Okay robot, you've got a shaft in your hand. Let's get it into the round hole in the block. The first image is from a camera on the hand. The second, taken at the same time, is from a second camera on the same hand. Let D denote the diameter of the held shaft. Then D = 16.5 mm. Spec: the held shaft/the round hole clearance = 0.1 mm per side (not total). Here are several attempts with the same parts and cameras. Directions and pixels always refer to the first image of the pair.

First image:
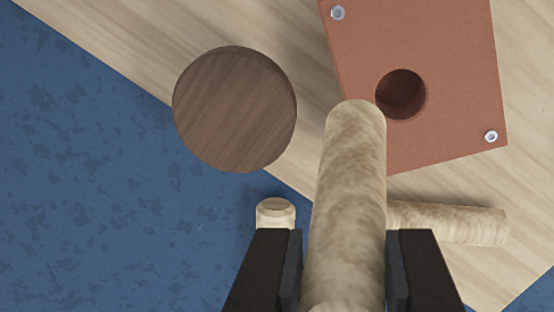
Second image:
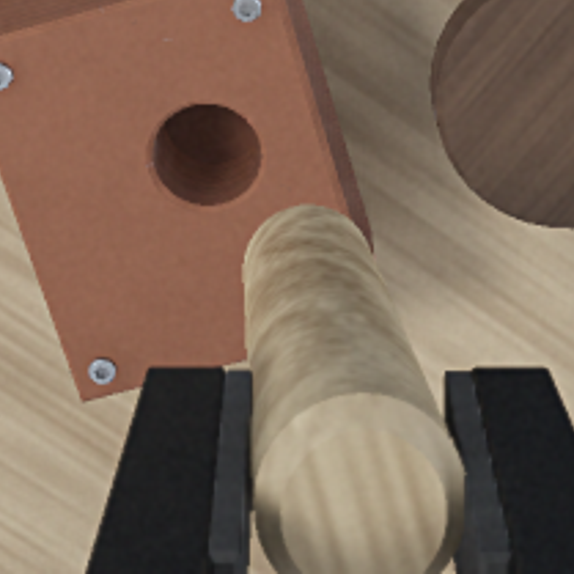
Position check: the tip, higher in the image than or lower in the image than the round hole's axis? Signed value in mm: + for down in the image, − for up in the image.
-1
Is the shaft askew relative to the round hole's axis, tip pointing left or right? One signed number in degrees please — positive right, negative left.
+3.0
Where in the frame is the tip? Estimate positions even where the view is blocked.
(356, 122)
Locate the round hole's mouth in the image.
(400, 95)

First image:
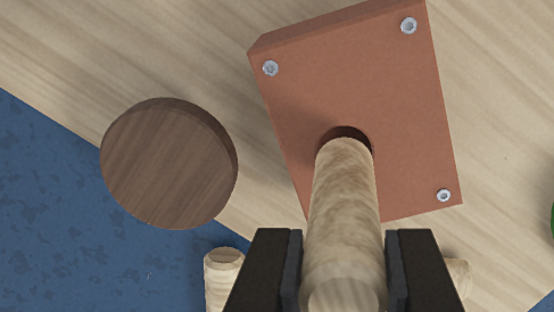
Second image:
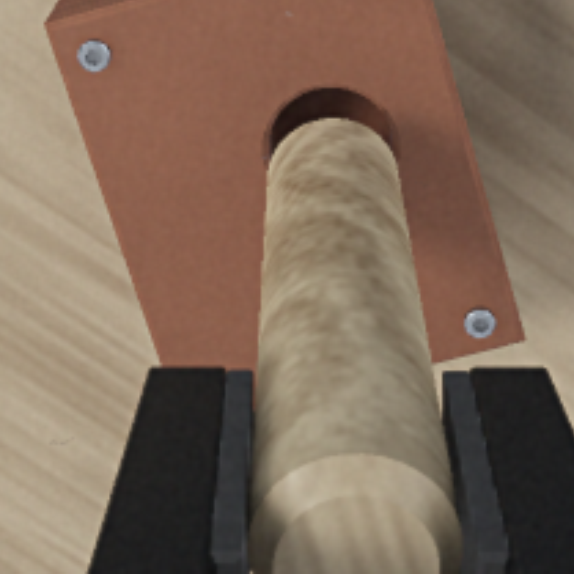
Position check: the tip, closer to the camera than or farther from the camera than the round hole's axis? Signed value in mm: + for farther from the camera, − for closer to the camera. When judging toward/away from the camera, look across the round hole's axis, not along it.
0
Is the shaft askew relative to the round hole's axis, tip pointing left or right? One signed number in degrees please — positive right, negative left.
0.0
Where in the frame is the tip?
(344, 162)
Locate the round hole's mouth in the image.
(344, 153)

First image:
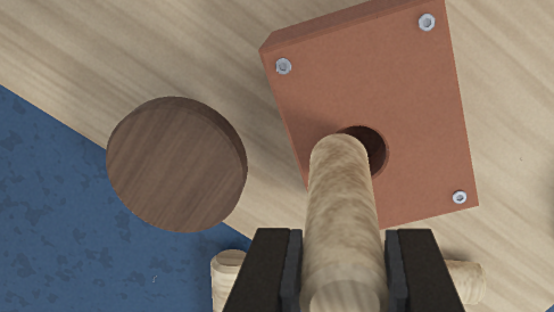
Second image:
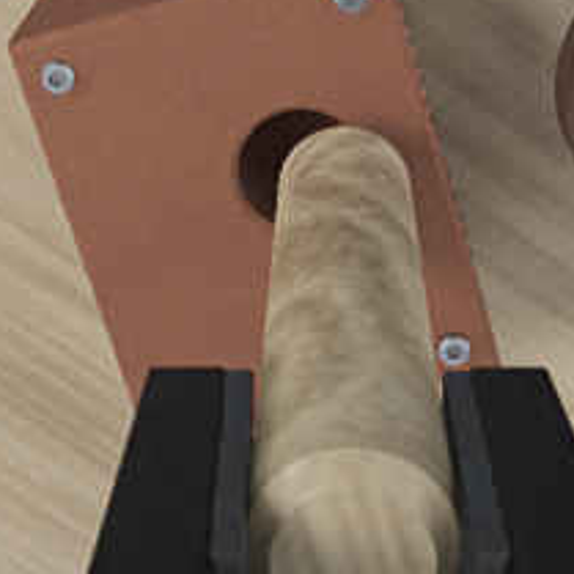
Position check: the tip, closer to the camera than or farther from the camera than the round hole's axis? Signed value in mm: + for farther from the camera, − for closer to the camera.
0
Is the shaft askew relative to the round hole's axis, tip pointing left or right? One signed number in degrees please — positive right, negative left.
-1.5
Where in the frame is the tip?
(338, 158)
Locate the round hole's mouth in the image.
(357, 154)

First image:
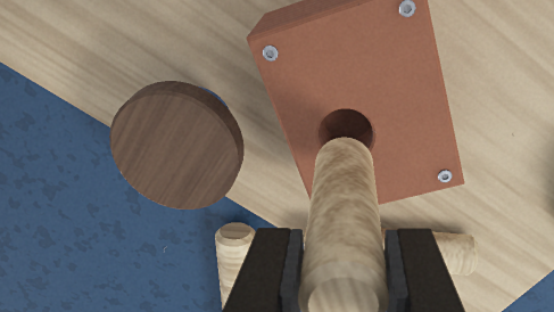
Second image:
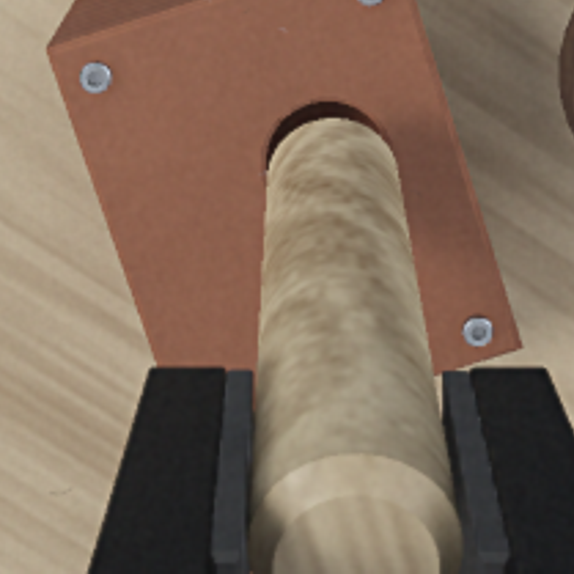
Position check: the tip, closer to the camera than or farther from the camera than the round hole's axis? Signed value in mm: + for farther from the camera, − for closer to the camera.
+3
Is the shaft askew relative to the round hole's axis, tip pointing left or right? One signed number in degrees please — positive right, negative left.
-2.0
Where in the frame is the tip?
(344, 162)
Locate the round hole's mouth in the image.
(345, 136)

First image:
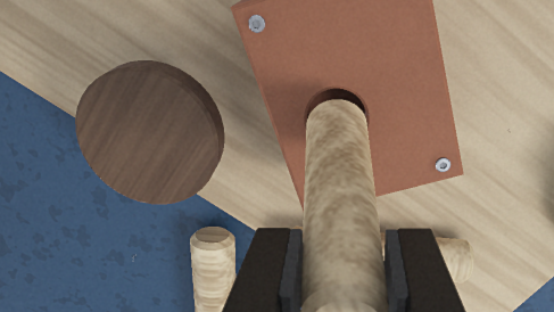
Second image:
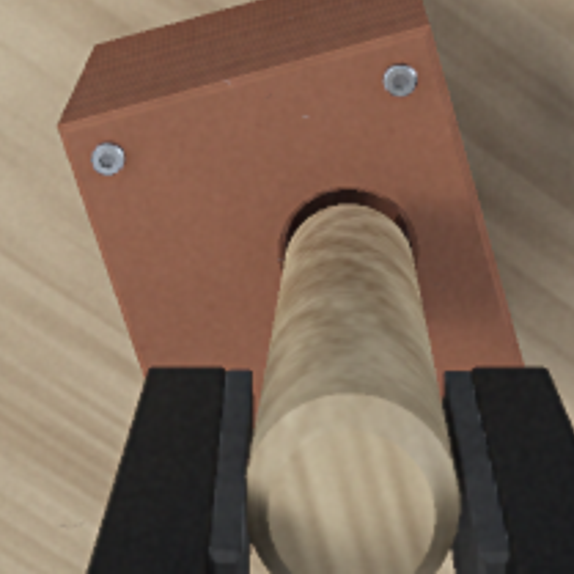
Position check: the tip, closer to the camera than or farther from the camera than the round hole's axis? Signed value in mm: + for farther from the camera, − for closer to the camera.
0
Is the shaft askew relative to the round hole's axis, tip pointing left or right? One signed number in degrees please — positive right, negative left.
-2.8
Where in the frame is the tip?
(336, 123)
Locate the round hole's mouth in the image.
(336, 119)
